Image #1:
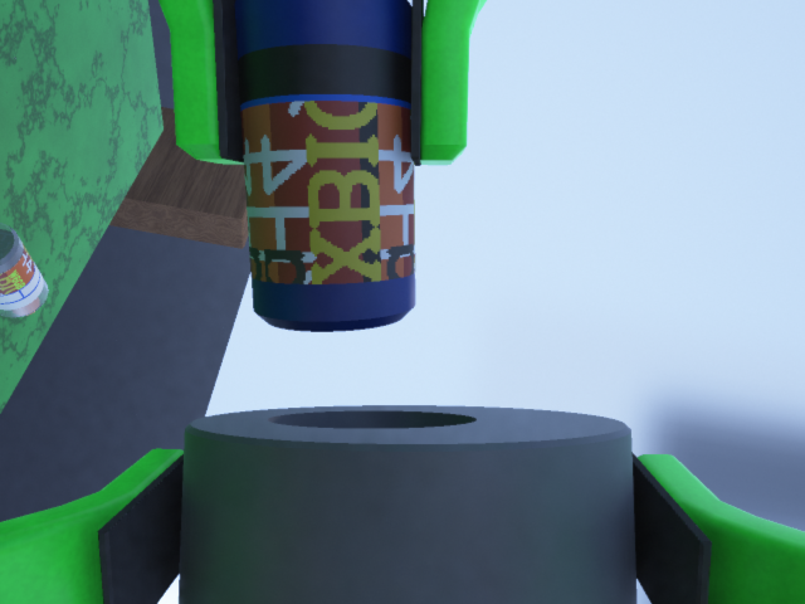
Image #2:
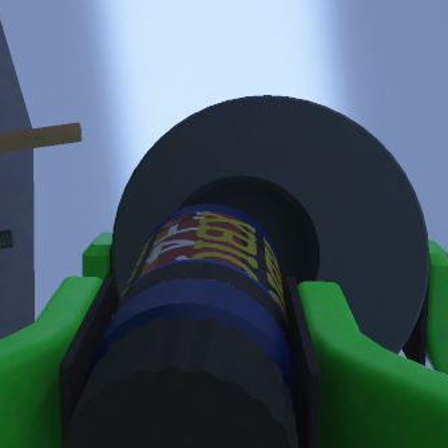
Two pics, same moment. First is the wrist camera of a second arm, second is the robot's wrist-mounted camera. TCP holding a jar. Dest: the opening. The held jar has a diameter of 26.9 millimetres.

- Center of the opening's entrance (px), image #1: [373, 418]
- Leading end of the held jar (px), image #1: [336, 317]
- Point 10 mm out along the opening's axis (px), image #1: [373, 358]
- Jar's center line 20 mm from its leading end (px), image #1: [331, 196]
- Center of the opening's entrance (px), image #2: [241, 253]
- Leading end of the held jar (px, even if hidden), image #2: [209, 267]
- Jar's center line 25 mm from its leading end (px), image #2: [201, 322]
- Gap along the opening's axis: 16.9 mm
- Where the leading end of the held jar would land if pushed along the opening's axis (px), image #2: [213, 261]
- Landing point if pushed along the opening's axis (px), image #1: [334, 418]

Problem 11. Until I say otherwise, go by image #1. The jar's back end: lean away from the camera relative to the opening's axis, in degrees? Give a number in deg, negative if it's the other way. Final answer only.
-16

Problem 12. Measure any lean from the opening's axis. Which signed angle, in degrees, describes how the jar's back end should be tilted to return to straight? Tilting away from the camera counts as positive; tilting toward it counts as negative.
+16°

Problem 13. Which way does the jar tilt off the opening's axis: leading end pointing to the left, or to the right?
Right

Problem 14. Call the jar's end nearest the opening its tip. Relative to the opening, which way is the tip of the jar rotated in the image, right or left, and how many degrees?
Right, 2 degrees

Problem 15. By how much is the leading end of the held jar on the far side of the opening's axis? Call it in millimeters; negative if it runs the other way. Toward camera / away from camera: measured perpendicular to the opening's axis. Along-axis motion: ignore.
-1.1

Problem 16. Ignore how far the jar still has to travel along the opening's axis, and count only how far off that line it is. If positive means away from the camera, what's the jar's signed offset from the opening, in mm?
-1.1 mm

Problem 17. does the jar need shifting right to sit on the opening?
yes

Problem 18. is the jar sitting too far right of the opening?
no

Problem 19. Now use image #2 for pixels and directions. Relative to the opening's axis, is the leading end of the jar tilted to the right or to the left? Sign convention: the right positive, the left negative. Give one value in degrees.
1

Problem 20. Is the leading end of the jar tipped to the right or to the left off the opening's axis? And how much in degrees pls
1° right

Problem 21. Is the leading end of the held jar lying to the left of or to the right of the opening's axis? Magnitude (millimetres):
6.3 mm left
